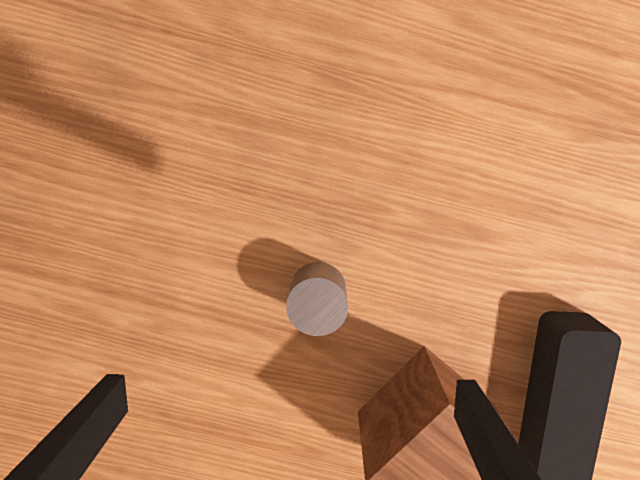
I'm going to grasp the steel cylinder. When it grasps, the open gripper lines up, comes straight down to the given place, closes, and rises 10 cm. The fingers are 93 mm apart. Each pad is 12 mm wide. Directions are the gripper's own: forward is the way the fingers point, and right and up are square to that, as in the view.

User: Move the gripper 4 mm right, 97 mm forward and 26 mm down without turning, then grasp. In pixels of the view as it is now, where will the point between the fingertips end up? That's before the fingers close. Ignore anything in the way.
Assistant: (314, 331)

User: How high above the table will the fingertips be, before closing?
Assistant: 13 mm

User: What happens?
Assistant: A finger catches its edge, and pushes it aside.
